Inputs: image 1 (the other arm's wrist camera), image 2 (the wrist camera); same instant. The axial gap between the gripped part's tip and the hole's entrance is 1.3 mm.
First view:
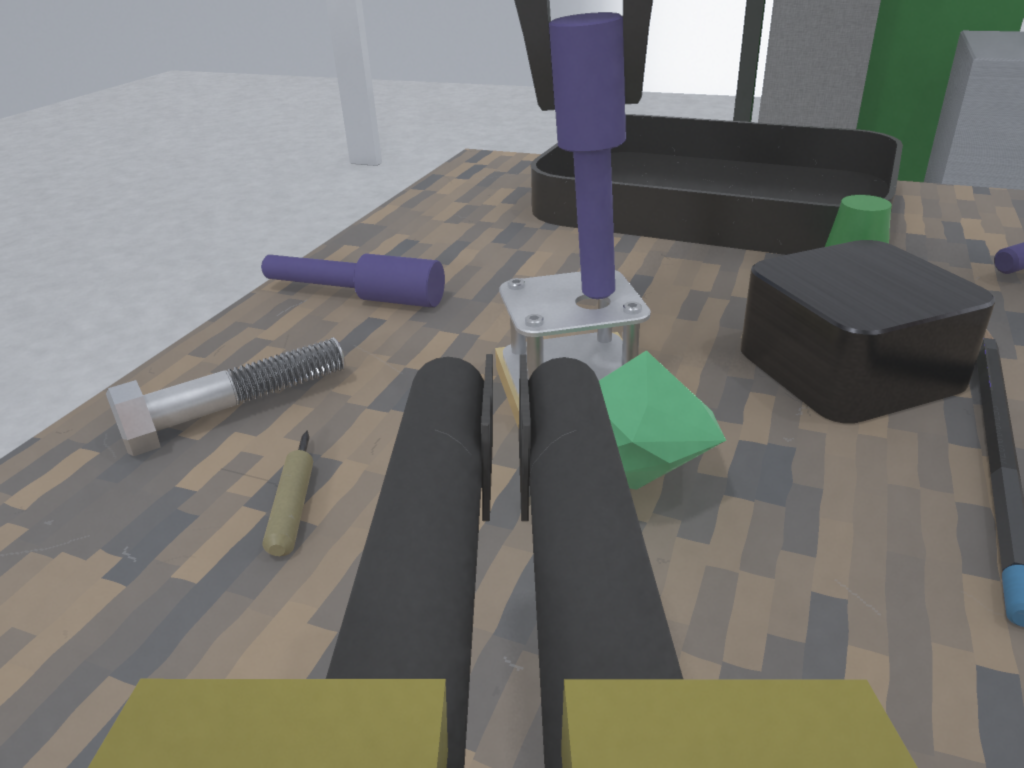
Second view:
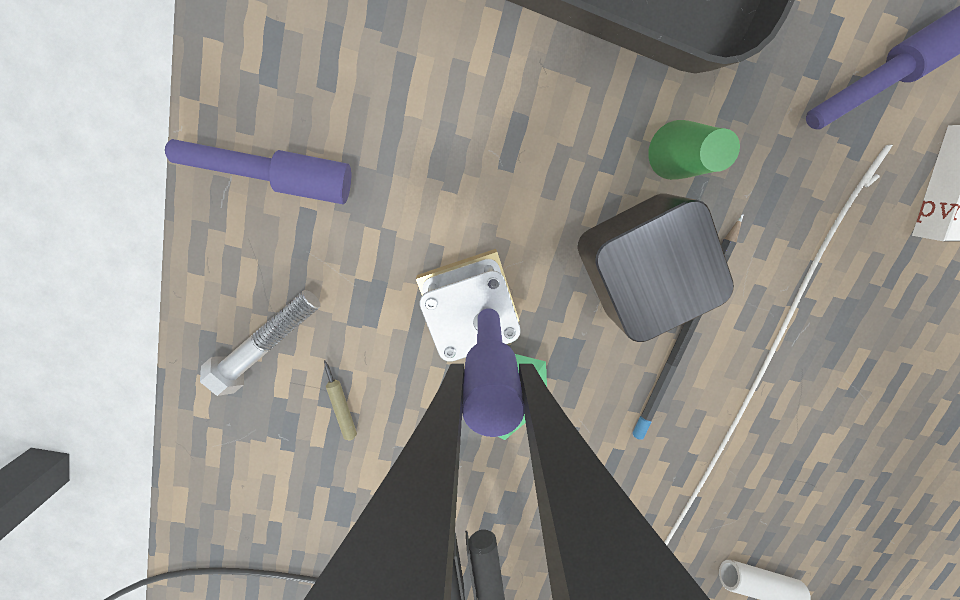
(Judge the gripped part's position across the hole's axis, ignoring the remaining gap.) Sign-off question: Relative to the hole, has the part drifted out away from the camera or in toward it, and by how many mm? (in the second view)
In toward the camera, 2.2 mm

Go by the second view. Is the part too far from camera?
No

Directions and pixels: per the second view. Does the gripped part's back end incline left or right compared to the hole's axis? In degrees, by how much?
4° left
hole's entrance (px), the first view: (592, 301)
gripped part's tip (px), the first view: (598, 293)
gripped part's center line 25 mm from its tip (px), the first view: (595, 215)
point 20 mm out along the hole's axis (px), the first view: (593, 239)
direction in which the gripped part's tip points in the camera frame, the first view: [0.10, 0.85, 0.52]
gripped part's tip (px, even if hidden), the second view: (488, 317)
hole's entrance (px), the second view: (484, 322)
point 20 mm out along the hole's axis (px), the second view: (488, 339)
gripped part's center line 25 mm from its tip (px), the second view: (489, 339)
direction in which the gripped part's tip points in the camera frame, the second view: [0.00, -0.32, 0.95]
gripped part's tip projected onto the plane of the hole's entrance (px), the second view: (488, 316)
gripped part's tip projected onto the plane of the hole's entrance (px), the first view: (598, 297)

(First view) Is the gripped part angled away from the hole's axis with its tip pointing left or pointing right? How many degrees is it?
4° right
